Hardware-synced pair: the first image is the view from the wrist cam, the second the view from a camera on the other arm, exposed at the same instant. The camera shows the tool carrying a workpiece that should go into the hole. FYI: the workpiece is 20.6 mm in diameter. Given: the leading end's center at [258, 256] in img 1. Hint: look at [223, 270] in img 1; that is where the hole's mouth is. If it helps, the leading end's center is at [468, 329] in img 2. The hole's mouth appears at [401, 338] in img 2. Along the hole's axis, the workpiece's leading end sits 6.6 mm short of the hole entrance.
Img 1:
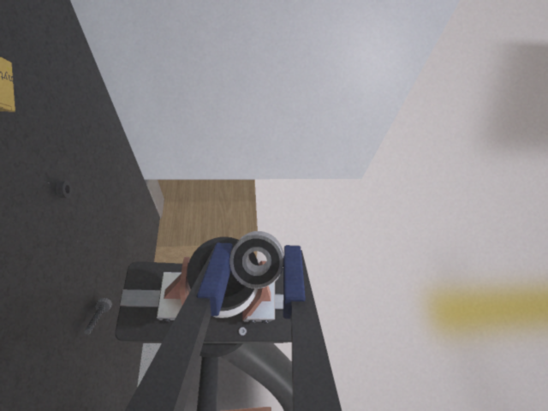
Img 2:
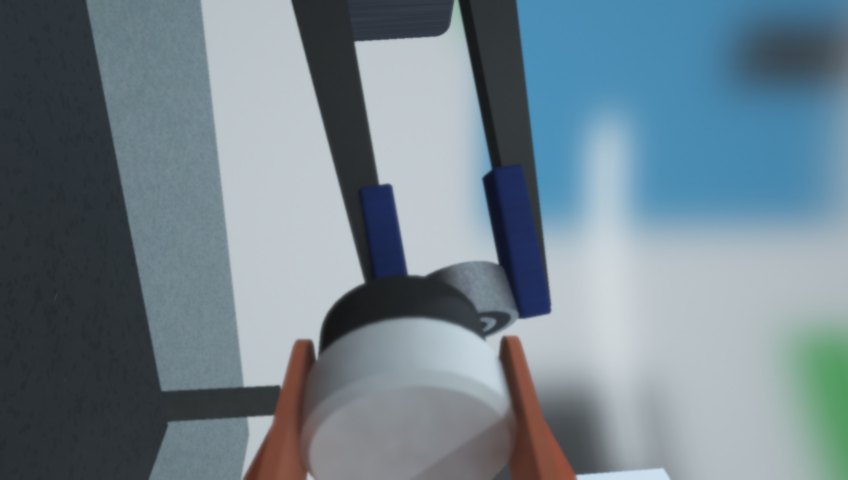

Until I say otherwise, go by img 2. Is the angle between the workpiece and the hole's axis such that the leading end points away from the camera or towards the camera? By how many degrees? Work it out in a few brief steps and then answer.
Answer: Leading end at [468, 329]
10 mm back along its center line: [455, 283]
If it were straight, that would be at [461, 296]
The difference has a component of 17.4 px towards the camera
At about 3.66 px/mm, that's 17.4 / 3.66 = 4.8 mm
Its back end leans asin(4.8 / 10) = 29° that way, so its leading end points away from the camera
Answer: away, 29°

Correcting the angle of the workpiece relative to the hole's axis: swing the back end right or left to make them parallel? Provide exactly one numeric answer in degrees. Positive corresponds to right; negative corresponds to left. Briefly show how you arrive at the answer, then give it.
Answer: Leading end at [468, 329]
10 mm back along its center line: [455, 283]
If it were straight, that would be at [461, 296]
The difference has a component of 4.5 px left
At about 4.76 px/mm, that's 4.5 / 4.76 = 0.9 mm
Its back end leans asin(0.9 / 10) = 5° that way, so its leading end points right
Answer: +5

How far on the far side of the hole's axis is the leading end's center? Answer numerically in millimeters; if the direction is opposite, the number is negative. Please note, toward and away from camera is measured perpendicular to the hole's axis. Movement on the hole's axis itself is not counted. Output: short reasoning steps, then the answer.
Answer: Img 2: leading end at [468, 329], hole at [401, 338]
Img 1: leading end at [258, 256], hole at [223, 270]
Let g be the gap along the axis, d the offset away from img 2's camera, and s the offset to the right in img 2
s ≈ 12.8 mm
In img 2 it looks 0.8 mm out along the axis: 0.7 g - 0.71 d + 0.06 s = 0.8
In img 1 it looks 5.5 mm out along the axis: 0.23 g + 0.96 d - 0.17 s = 5.5
Solving: g = 6.6 mm, d = 6.4 mm
Answer: +6.4

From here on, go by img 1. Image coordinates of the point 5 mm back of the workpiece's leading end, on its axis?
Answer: [257, 258]

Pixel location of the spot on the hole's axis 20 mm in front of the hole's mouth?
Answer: [224, 257]

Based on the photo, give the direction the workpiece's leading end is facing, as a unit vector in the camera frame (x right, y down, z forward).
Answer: [0.02, -0.04, 1.00]

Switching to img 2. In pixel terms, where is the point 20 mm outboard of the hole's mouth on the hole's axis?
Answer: [396, 271]

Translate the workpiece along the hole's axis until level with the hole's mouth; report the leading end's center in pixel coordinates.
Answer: [473, 353]

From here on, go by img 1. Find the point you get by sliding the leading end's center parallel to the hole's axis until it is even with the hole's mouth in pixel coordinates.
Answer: [256, 260]

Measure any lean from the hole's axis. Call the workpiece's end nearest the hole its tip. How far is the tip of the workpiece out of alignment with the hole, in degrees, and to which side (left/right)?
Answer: 9 degrees, right

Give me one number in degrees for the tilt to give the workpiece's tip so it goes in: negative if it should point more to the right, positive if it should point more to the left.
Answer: +9°
